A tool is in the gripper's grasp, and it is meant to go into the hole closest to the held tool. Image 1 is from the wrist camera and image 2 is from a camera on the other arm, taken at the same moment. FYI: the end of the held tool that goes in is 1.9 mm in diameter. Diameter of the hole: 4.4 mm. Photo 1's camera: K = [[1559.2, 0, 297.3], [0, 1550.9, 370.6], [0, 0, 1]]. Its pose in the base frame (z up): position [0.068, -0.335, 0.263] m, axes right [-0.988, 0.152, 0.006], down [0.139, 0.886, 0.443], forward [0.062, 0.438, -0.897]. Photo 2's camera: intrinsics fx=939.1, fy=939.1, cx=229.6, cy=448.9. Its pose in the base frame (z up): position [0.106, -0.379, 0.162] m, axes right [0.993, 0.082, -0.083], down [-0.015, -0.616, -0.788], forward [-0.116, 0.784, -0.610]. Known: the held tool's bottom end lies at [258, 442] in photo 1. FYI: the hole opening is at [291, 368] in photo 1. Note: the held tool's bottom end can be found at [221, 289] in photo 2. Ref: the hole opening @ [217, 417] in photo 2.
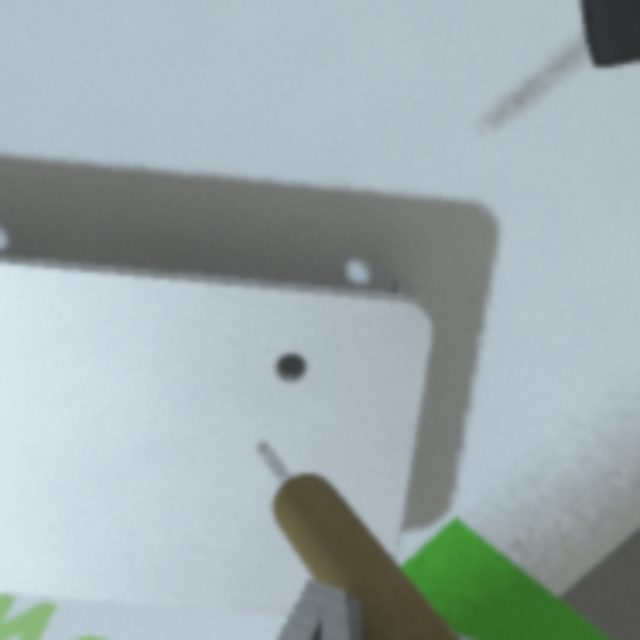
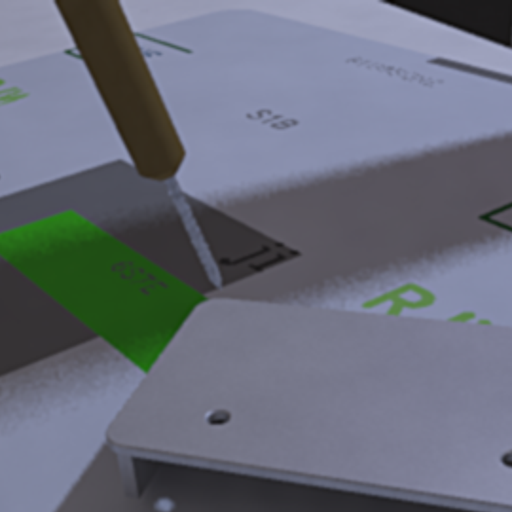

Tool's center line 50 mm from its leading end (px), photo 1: [367, 588]
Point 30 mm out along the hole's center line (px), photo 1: [292, 469]
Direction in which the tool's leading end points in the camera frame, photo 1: [-0.24, -0.25, 0.94]
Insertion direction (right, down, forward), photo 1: [-0.01, -0.44, 0.90]
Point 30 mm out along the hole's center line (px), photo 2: [201, 275]
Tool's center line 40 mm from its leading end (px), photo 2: [118, 69]
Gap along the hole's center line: 29.6 mm
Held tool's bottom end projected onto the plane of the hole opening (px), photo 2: [235, 430]
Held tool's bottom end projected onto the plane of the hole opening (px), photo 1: [262, 344]

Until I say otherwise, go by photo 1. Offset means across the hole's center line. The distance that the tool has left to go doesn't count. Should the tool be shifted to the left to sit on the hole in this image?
No

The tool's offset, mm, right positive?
-4.4 mm

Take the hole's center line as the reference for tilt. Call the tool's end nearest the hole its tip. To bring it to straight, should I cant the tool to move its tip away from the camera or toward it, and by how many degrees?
Tip toward the camera, 12°

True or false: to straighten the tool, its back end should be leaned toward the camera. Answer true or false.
false

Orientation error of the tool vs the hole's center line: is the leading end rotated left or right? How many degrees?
Left, 13°

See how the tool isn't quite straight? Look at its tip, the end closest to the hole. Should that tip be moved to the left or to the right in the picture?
Right

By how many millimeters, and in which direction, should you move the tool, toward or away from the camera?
3.8 mm away from the camera

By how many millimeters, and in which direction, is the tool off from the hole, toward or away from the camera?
3.8 mm toward the camera
